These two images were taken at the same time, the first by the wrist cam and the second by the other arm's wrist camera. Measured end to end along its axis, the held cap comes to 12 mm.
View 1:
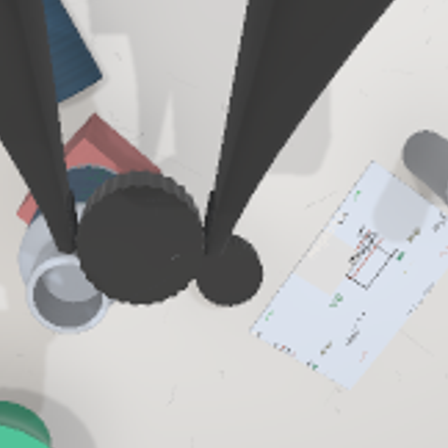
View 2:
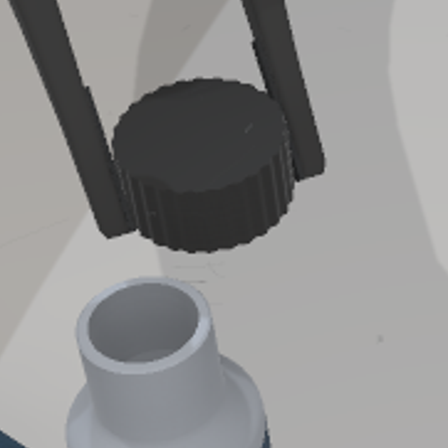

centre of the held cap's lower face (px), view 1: [140, 227]
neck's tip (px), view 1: [67, 296]
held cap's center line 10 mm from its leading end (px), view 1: [140, 243]
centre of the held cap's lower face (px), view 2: [209, 193]
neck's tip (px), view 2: [143, 322]
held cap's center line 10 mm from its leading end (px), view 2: [201, 145]
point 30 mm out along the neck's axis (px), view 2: [110, 171]
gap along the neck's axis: 3.7 mm
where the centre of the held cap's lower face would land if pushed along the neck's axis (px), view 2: [212, 211]
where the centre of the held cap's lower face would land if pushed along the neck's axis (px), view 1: [140, 222]
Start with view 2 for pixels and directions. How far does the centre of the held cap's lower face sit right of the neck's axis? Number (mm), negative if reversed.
13.0
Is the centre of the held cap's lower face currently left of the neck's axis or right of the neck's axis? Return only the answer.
right
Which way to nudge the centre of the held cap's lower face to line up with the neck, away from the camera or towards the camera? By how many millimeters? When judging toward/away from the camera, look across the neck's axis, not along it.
20.5 mm towards
